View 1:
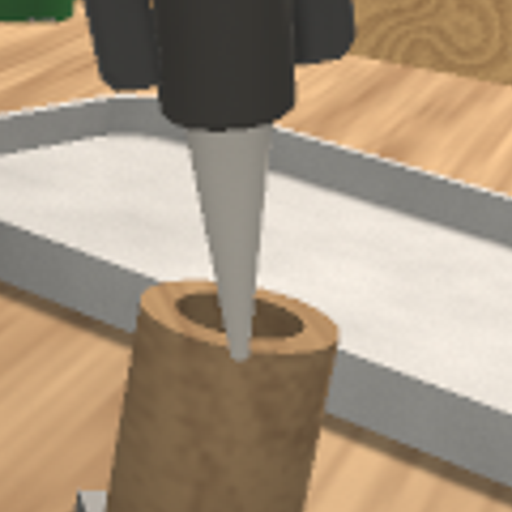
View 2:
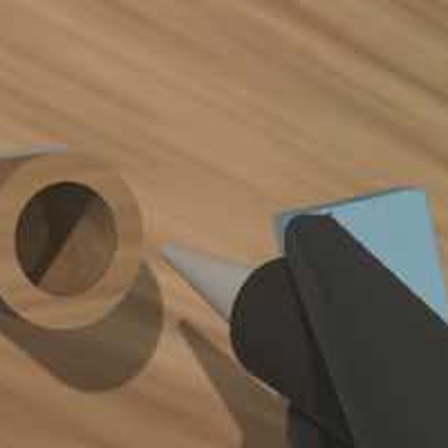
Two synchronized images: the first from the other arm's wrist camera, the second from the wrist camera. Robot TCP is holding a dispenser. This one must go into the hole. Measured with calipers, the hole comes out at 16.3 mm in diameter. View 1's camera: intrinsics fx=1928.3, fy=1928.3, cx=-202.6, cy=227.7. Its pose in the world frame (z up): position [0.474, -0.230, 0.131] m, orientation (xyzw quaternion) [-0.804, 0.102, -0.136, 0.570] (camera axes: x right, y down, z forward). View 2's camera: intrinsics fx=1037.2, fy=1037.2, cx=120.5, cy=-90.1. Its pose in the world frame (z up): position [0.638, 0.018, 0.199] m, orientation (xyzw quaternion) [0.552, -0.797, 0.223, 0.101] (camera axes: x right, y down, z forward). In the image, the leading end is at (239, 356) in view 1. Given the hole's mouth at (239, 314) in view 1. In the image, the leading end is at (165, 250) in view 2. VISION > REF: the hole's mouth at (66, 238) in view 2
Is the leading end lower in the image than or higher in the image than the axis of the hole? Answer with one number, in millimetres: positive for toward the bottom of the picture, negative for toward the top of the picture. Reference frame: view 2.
0
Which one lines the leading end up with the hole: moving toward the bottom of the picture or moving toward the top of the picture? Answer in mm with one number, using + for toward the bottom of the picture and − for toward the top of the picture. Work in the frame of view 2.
0
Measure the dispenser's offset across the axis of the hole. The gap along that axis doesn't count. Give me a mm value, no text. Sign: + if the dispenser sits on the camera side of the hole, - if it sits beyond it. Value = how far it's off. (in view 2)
-16
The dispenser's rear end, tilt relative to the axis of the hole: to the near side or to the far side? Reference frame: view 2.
far side
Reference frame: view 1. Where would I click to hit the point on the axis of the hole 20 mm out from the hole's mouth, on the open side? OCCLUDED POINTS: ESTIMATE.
(267, 165)
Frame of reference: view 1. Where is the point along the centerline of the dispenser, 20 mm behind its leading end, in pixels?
(231, 198)
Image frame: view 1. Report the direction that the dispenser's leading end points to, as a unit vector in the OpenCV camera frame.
[0.12, 0.94, 0.32]
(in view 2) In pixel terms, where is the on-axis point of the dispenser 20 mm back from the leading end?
(234, 290)
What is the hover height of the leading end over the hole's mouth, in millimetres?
0
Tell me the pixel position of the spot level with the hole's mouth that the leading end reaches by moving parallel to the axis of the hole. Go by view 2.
(164, 250)
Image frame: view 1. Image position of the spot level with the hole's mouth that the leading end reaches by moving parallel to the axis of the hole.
(239, 359)
